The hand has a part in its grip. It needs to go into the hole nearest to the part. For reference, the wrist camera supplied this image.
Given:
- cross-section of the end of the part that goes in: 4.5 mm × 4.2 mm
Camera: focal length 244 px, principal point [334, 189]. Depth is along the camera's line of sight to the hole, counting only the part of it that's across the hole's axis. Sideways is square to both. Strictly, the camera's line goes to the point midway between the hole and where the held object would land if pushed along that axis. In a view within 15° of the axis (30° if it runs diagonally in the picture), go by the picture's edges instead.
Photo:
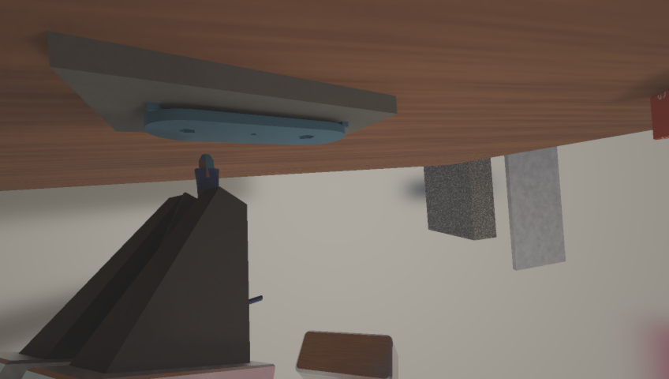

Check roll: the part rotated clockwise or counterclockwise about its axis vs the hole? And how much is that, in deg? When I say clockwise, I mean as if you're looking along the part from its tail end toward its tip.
Can't tell exactly from this view: probably between 35° clockwise and 4° clockwise. I'd look again from closer, or from another side.
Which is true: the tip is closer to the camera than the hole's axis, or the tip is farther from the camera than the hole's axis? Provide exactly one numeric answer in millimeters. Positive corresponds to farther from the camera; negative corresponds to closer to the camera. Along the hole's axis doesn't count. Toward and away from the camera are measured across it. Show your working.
Tip at [205, 154], hole at [187, 130]
Gap along the axis ≈ 7.3 mm
Pushed straight in, it lands at [204, 133]
Its miss has a component of 1.7 px farther from the camera
Scale that way ≈ 0.75 px/mm
Offset = 1.7 / 0.75 = 2.3 mm
Answer: 2.3
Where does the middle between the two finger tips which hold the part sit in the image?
[208, 198]
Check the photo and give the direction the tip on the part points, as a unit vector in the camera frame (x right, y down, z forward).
[-0.13, -0.99, 0.11]
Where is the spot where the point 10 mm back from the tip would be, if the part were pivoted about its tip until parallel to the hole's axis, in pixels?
[208, 184]
